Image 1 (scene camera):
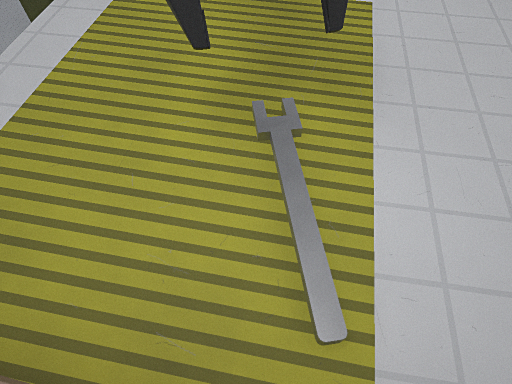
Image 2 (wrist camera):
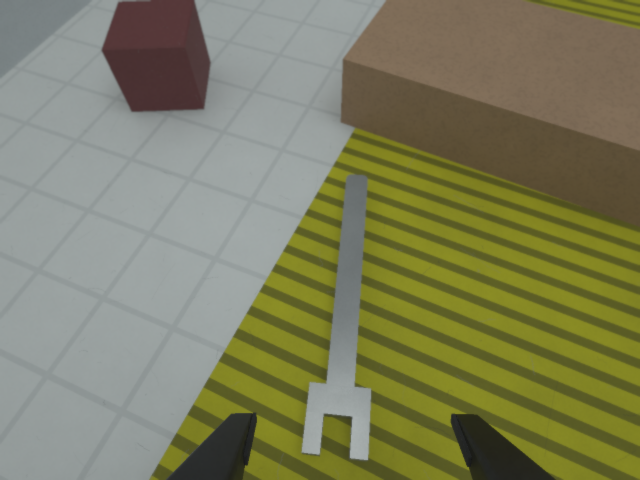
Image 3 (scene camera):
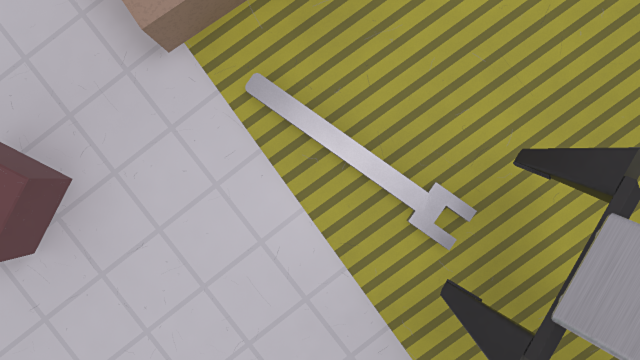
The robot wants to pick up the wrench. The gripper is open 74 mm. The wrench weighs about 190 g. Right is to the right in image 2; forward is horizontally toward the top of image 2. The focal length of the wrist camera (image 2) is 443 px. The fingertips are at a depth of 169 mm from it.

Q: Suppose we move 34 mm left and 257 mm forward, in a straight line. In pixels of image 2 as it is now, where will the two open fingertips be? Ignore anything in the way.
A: (235, 18) and (343, 17)

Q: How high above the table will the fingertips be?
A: 63 mm

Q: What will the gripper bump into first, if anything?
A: Nothing
